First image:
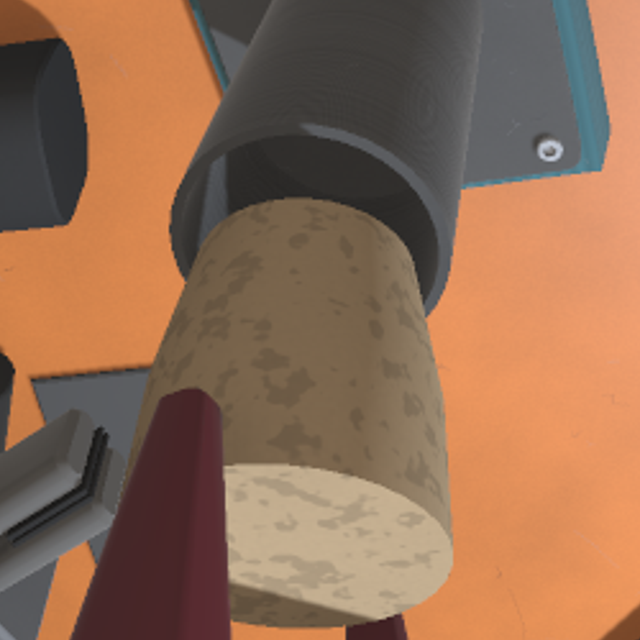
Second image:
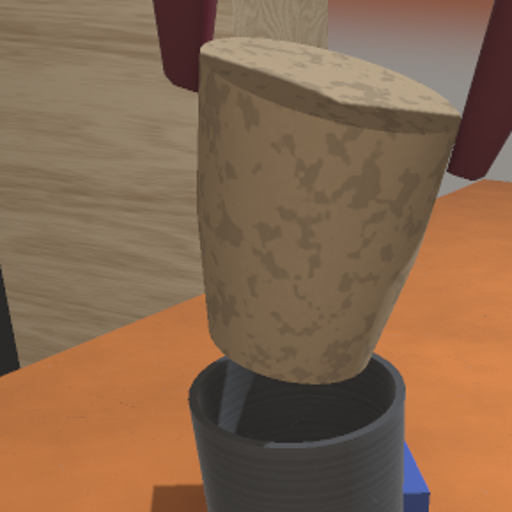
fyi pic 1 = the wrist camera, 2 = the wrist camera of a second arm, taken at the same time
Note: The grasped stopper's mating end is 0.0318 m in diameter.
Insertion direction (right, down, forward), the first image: [0.16, -0.73, 0.67]
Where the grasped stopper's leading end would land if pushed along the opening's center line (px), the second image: [294, 383]
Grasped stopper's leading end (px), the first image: [305, 276]
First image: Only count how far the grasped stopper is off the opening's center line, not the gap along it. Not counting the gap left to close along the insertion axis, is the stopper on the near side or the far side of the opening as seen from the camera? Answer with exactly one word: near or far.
near
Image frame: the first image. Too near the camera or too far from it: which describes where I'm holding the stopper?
Too near the camera.
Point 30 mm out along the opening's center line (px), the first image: [258, 414]
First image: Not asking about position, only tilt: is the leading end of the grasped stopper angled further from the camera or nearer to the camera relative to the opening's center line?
Nearer
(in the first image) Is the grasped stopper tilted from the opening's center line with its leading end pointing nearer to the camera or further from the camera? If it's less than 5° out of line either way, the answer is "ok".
Nearer
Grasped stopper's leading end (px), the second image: [291, 338]
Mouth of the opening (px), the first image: [308, 248]
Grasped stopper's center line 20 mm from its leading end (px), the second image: [312, 212]
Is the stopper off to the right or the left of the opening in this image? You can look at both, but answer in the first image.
The right
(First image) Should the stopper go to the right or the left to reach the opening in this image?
The left
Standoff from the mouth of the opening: 7.8 mm
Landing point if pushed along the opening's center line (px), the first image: [316, 238]
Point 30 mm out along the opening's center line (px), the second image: [283, 195]
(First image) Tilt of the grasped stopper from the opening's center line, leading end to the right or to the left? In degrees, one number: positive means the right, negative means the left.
-9
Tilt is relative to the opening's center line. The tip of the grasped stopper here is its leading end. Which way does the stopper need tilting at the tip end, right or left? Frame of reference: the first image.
Right
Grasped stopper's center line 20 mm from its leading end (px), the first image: [293, 417]
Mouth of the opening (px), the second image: [297, 388]
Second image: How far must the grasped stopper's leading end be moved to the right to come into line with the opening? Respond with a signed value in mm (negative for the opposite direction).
0.5
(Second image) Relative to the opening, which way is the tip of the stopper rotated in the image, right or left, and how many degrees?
Left, 13 degrees
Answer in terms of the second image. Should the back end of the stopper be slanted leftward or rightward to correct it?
It should be slanted leftward.
